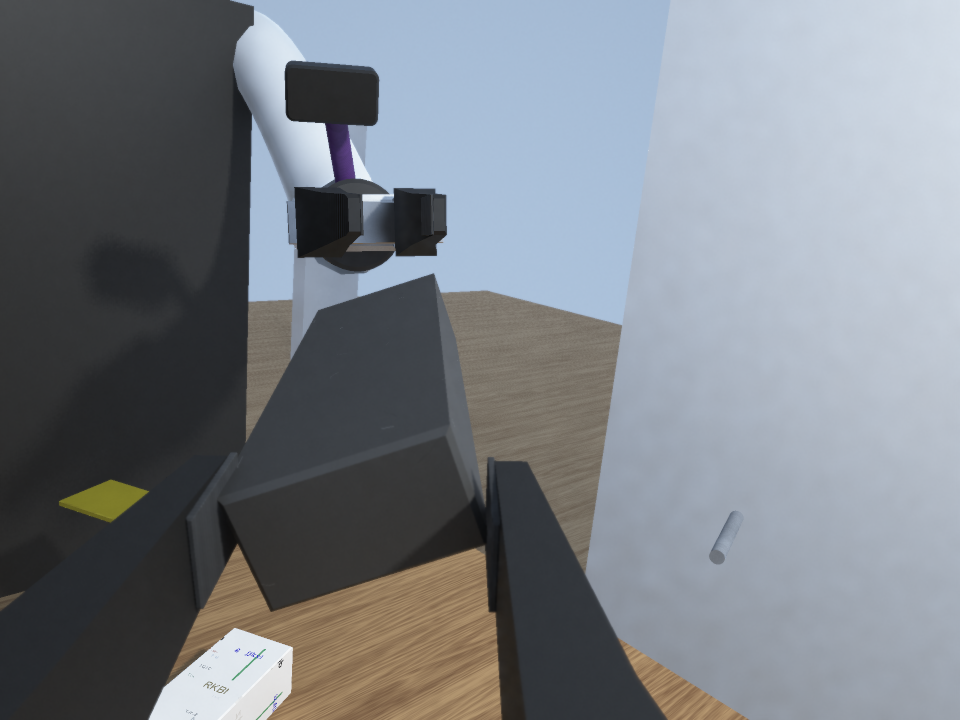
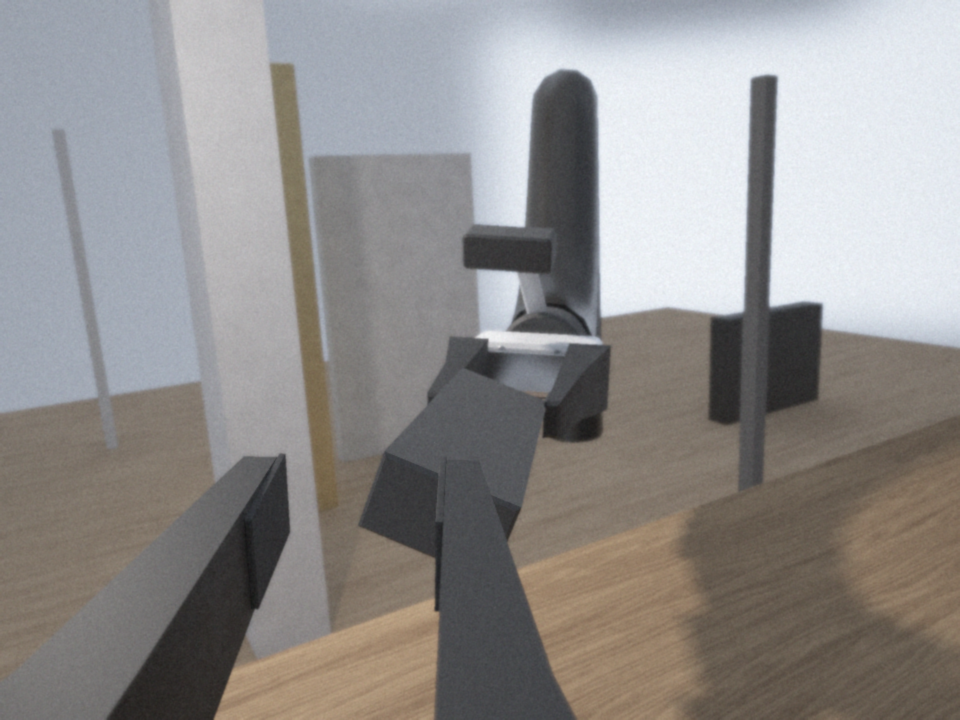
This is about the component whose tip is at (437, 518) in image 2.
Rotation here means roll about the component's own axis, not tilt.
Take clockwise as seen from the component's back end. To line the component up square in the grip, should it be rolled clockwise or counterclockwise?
clockwise
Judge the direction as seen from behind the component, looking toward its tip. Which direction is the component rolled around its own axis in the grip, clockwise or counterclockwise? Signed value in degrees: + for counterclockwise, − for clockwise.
19
